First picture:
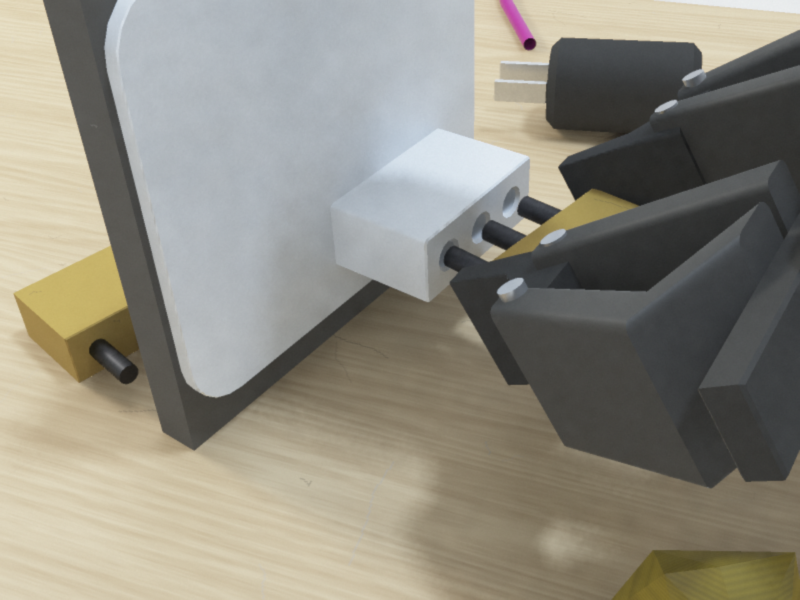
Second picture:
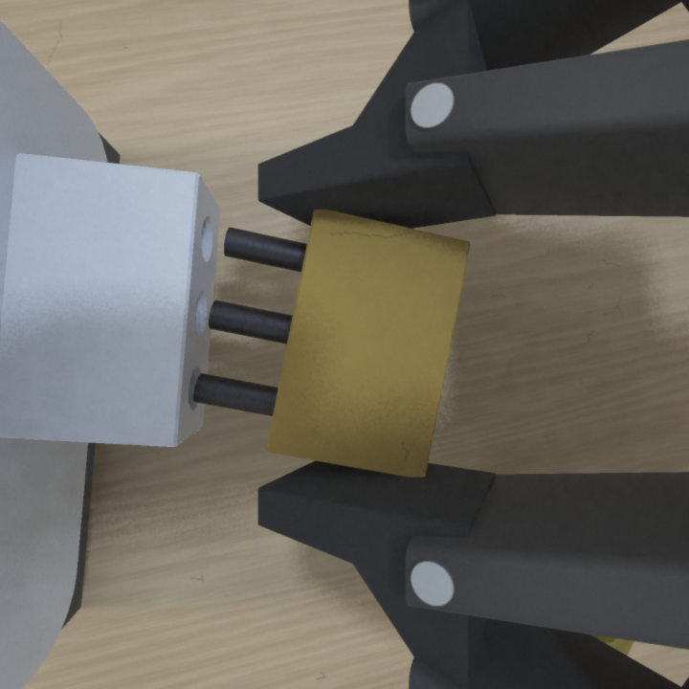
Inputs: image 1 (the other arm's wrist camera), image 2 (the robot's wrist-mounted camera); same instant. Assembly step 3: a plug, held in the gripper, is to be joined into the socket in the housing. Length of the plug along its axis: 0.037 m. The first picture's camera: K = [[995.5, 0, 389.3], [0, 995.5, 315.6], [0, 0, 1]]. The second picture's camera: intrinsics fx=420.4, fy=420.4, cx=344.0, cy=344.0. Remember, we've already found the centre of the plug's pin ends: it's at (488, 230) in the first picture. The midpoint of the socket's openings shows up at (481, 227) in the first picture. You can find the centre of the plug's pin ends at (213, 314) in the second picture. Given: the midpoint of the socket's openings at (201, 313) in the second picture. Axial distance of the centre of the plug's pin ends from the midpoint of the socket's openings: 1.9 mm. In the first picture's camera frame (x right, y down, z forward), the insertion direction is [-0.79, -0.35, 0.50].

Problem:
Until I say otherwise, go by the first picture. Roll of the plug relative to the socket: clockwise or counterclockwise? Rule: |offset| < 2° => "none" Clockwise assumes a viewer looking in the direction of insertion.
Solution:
none

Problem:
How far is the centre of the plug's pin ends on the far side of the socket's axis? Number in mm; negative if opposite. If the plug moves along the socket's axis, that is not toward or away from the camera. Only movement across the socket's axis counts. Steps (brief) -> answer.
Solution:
The first picture: leading end at (488, 230), socket at (481, 227)
The second picture: leading end at (213, 314), socket at (201, 313)
Let g be the gap along the axis, d the offset away from the first picture's camera, and s the offset downward in the first picture
s ≈ 0.0 mm
In the first picture it looks 1.7 mm out along the axis: 0.89 g + 0.45 d = 1.7
In the second picture it looks 0.0 mm across the axis (down is positive): -0.74 d + 0.68 s = 0.0
Solving: g = 1.9 mm, d = 0.0 mm
Answer: 0.0

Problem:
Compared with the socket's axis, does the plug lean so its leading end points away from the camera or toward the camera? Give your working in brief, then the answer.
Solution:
If it were straight, the plug would be seen about 64° from end-on
It's seen about 58° from end-on
Its back end leans 64 - 58 = 6° toward the camera, so its leading end points away from the camera
Answer: away
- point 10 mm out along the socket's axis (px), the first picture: (521, 242)
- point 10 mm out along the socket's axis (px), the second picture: (264, 318)
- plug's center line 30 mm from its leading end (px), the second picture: (393, 350)
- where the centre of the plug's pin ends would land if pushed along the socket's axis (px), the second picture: (201, 313)
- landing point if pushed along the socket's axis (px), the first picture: (481, 227)
